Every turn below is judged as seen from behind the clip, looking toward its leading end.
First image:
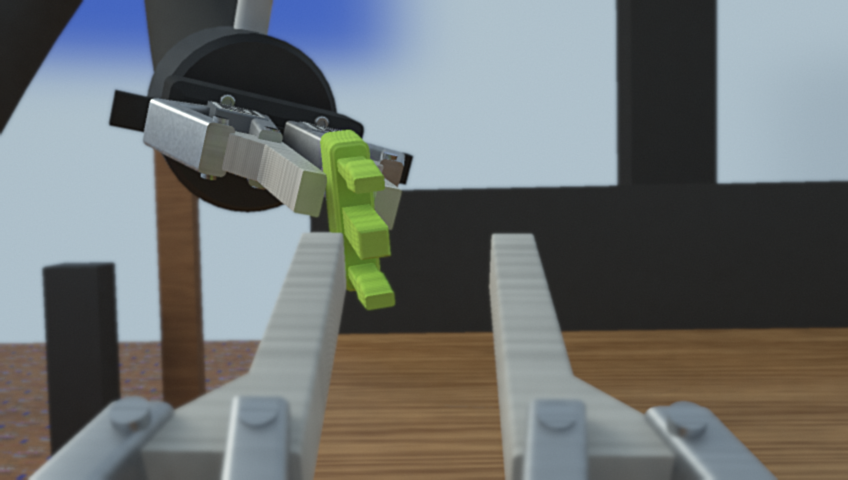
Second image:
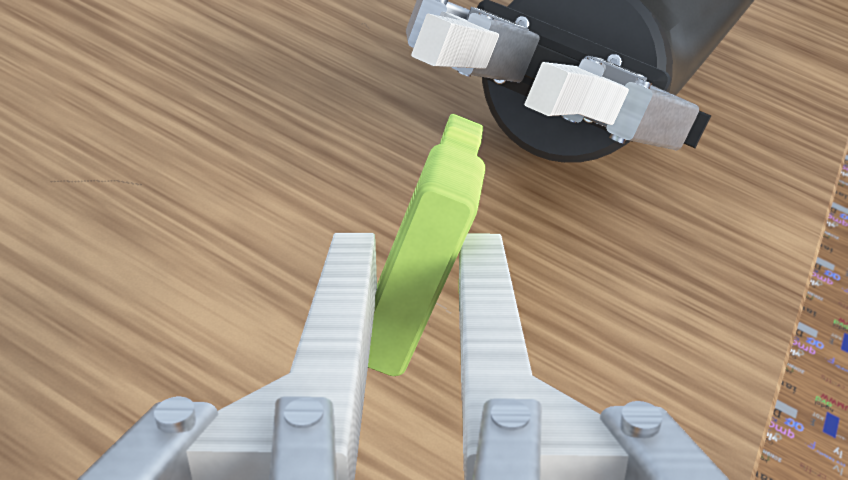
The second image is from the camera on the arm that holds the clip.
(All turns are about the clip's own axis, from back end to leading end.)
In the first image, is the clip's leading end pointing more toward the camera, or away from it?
Toward

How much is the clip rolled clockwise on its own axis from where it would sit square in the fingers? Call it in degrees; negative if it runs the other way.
20

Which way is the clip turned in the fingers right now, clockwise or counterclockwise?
Clockwise
